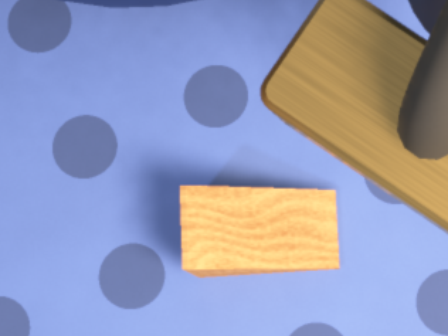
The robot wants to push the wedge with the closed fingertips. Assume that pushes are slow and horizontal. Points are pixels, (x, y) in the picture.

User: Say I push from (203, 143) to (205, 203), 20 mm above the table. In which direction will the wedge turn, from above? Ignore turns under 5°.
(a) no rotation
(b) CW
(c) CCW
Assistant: c
